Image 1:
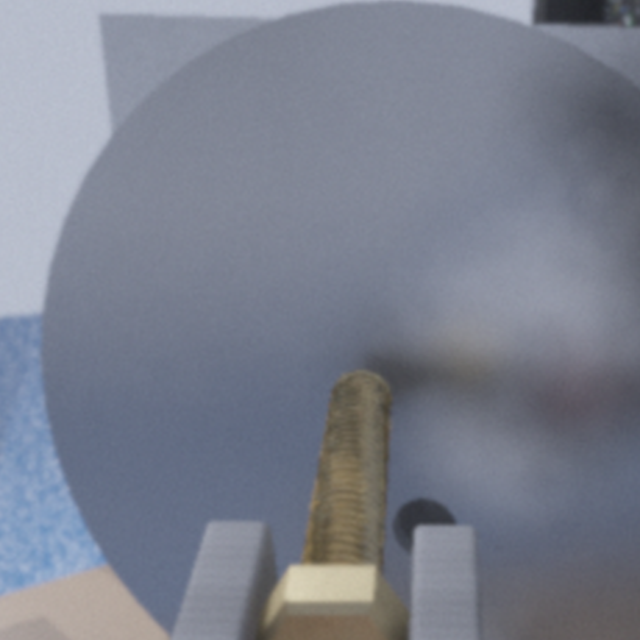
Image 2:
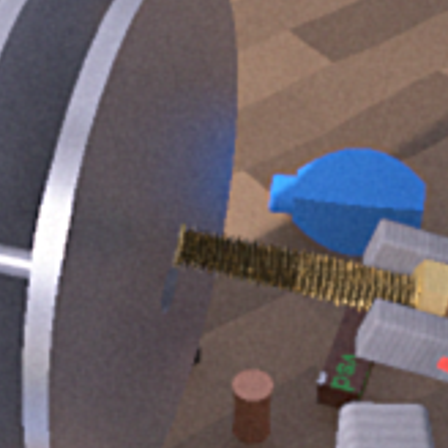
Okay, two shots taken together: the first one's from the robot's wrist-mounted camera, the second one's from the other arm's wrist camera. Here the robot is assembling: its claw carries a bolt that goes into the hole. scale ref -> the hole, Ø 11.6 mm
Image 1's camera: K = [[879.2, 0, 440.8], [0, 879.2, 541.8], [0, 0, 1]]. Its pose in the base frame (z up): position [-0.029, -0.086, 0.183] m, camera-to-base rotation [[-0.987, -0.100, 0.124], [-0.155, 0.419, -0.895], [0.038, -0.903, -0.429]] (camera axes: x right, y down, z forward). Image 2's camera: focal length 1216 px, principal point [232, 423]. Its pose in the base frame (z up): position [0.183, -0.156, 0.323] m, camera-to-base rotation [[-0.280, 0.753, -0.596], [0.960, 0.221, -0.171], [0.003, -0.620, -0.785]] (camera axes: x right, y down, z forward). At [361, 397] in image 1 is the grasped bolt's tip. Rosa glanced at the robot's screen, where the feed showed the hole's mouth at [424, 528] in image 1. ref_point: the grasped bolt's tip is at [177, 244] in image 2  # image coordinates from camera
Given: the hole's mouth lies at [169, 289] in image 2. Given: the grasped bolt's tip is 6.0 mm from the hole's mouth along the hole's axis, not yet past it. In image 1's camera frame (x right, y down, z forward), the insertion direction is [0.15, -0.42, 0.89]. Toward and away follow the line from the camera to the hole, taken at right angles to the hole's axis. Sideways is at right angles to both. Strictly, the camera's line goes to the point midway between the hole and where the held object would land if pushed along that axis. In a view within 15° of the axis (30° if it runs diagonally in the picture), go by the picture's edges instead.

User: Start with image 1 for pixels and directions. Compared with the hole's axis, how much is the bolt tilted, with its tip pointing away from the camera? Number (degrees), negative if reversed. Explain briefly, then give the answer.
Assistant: Tip at [361, 397]
50 mm back along its center line: [338, 605]
If it were straight, that would be at [252, 521]
The difference has a component of 38.7 px farther from the camera
At about 7.65 px/mm, that's 38.7 / 7.65 = 5.1 mm
Its back end leans asin(5.1 / 50) = 6° that way, so its tip points closer to the camera
Answer: -6

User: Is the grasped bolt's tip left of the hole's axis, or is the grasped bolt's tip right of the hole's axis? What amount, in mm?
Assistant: left, 20.3 mm

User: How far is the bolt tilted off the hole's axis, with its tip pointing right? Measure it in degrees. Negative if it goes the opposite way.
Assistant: -15

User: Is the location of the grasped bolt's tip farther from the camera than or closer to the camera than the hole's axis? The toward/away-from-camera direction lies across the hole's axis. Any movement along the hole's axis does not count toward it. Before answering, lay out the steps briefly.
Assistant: Image 1: tip at [361, 397], hole at [424, 528]
Image 2: tip at [177, 244], hole at [169, 289]
Let g be the gap along the axis, d the offset away from image 1's camera, and s the offset to the right in image 1
s ≈ -20.3 mm
In image 1 it looks -15.4 mm out along the axis: 0.44 g + 0.89 d + 0.13 s = -15.4
In image 2 it looks -0.2 mm out along the axis: 0.97 g + 0.08 d + 0.23 s = -0.2
Solving: g = 6.0 mm, d = -17.3 mm
Answer: closer
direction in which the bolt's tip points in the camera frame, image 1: [-0.02, -0.61, 0.79]
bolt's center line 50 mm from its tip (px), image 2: [402, 296]
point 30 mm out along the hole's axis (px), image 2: [293, 315]
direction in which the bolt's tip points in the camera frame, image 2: [-0.97, -0.21, -0.10]
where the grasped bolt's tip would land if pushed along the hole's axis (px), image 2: [150, 239]
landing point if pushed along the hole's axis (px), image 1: [369, 387]
